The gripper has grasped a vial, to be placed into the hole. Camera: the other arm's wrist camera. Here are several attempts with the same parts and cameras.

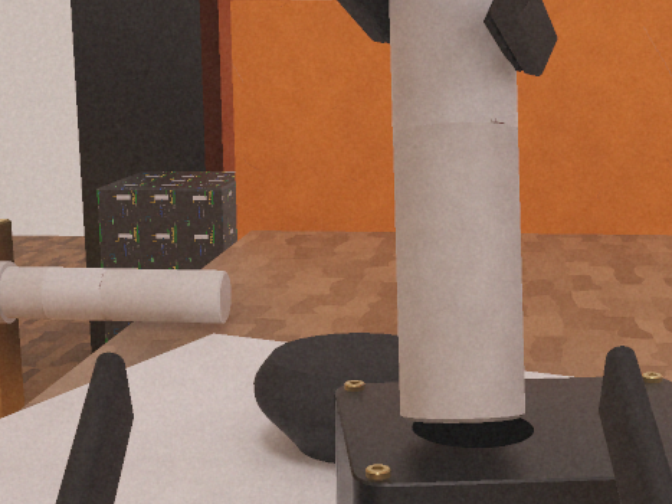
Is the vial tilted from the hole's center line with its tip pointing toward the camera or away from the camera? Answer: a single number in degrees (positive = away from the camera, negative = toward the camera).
-13.1
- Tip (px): (462, 418)
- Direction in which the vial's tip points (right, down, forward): [0.03, 1.00, 0.00]

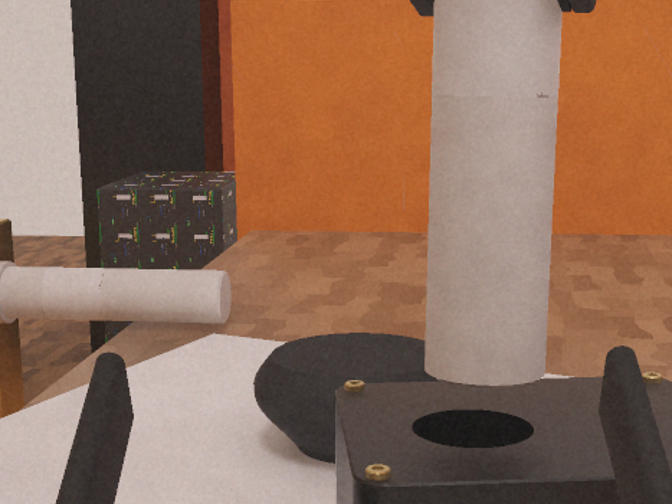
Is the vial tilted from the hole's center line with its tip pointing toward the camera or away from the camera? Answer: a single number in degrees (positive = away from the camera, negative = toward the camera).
-1.9
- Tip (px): (484, 374)
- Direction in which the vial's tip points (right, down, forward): [-0.01, 0.98, 0.20]

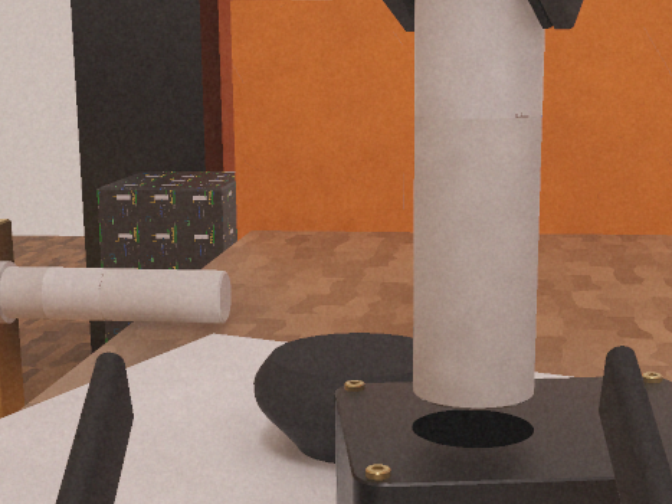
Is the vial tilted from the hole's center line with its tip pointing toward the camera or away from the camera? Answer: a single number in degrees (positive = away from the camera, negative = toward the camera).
0.0
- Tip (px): (473, 393)
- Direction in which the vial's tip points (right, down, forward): [0.01, 0.97, 0.23]

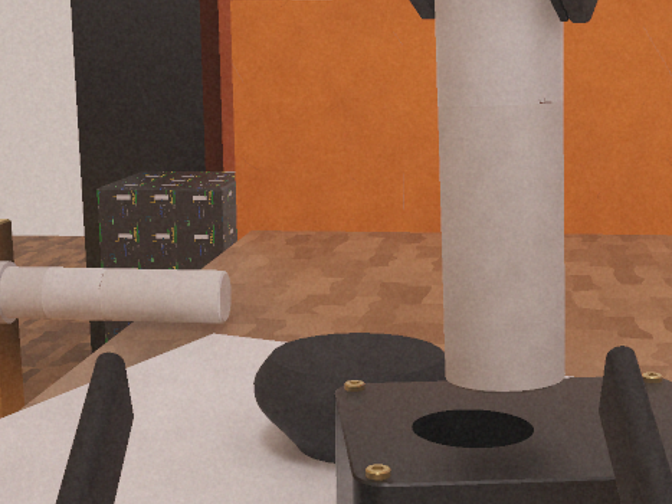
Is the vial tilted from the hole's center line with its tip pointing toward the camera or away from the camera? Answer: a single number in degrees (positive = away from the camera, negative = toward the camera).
-0.9
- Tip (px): (505, 379)
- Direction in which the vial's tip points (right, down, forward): [0.05, 0.98, 0.21]

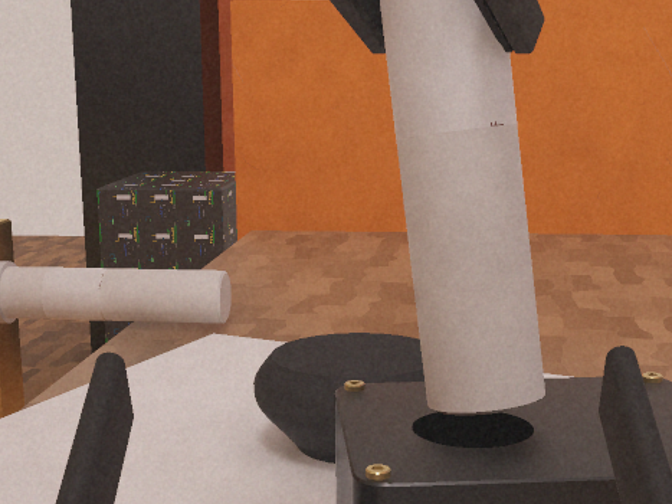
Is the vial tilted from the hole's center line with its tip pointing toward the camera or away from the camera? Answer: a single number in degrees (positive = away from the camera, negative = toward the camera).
-5.3
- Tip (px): (486, 402)
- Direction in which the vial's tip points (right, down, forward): [0.12, 0.98, 0.12]

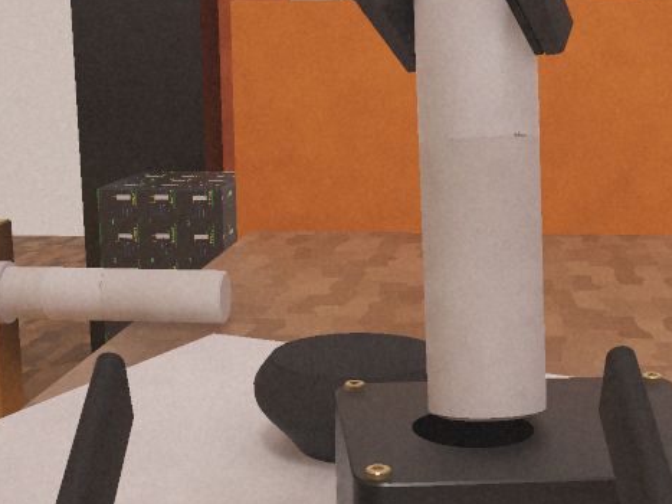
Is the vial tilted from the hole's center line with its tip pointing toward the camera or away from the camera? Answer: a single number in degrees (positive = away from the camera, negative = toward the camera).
-8.2
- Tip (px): (487, 412)
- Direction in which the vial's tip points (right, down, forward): [0.04, 1.00, 0.09]

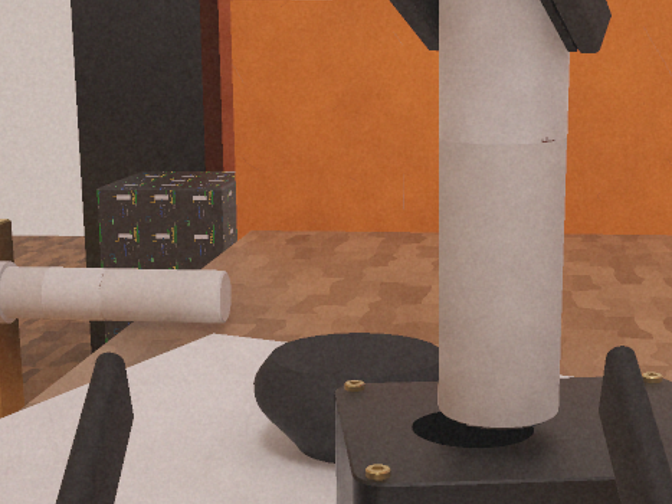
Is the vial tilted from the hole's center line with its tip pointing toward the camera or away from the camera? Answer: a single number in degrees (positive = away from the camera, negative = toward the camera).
2.7
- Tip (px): (498, 410)
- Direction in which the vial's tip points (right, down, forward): [0.02, 0.96, 0.28]

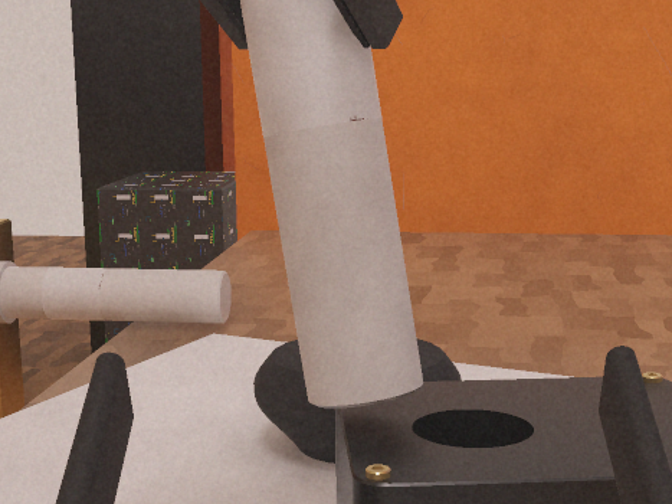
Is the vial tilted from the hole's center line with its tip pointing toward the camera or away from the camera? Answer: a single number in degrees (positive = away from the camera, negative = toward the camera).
-5.4
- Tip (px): (366, 395)
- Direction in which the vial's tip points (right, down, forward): [0.16, 0.98, 0.13]
